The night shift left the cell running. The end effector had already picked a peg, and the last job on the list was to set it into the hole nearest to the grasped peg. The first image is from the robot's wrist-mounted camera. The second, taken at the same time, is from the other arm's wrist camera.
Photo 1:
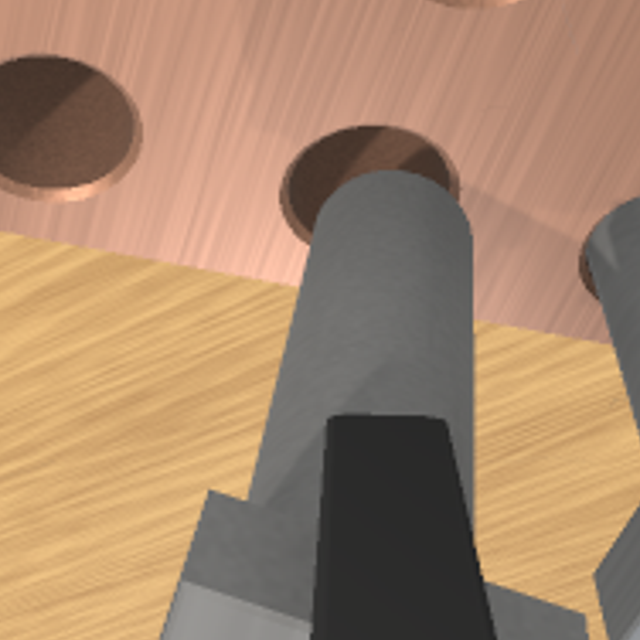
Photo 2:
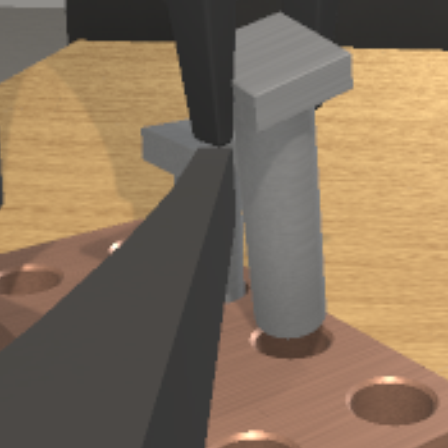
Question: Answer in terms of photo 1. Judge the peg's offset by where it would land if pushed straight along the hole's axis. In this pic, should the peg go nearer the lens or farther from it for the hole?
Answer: Nearer
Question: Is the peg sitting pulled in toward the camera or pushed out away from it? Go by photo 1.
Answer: Pushed out away from the camera, 3.2 mm.
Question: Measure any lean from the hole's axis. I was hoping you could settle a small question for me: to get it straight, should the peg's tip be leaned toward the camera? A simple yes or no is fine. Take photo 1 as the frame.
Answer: Yes
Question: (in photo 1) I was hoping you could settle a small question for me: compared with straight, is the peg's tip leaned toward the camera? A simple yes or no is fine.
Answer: No
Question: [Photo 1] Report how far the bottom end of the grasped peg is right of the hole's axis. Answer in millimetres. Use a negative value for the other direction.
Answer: 2.4
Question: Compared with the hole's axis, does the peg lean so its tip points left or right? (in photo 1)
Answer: right
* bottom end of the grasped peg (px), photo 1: (392, 243)
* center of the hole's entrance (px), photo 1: (369, 195)
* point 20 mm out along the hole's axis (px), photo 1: (380, 296)
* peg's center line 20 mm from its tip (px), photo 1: (384, 314)
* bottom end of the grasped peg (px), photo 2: (290, 312)
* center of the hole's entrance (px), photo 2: (291, 338)
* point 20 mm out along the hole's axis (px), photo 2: (291, 279)
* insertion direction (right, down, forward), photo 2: [-0.01, 0.96, 0.28]
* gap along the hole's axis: 7.0 mm
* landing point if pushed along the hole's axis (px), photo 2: (290, 332)
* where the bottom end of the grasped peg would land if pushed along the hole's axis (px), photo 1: (388, 210)
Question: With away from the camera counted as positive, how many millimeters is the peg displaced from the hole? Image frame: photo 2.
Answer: 4.0 mm
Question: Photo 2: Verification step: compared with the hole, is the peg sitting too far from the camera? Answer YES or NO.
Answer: YES
